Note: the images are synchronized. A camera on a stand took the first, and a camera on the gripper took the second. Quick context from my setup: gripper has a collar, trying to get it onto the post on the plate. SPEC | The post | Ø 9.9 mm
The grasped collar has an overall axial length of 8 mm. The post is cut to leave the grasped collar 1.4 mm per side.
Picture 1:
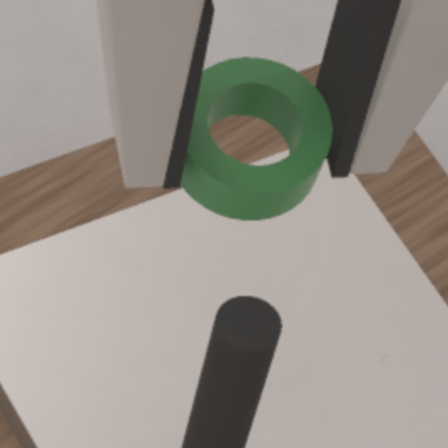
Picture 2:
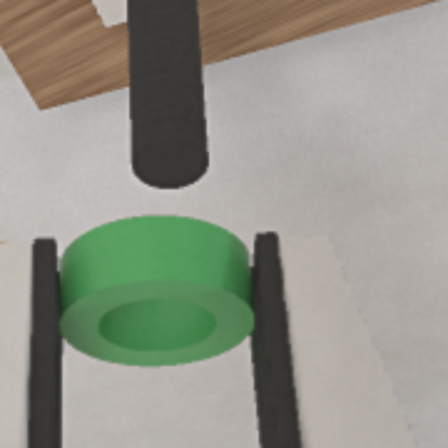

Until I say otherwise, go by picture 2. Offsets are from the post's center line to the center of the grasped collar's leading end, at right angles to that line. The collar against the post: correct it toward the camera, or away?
away
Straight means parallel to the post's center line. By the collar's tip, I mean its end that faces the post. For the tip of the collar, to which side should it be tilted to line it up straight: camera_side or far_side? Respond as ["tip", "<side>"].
["tip", "far_side"]
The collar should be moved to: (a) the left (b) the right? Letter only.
b
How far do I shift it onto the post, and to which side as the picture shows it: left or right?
2 mm to the right
